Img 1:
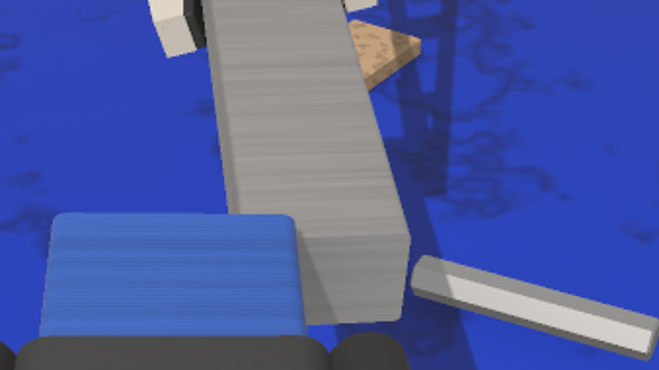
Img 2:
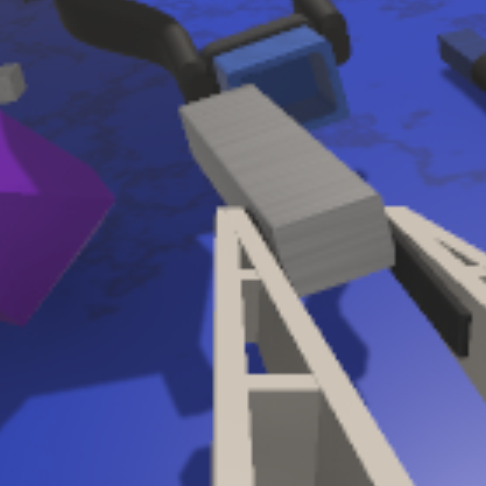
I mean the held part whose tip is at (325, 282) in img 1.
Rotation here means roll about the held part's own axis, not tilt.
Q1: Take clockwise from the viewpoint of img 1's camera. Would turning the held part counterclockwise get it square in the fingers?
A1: Yes
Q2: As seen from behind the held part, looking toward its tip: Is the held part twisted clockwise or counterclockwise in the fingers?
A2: Counterclockwise
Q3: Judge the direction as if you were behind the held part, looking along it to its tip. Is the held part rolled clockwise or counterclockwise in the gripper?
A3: Counterclockwise
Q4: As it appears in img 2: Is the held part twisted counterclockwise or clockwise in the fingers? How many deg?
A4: 17.4 degrees counterclockwise
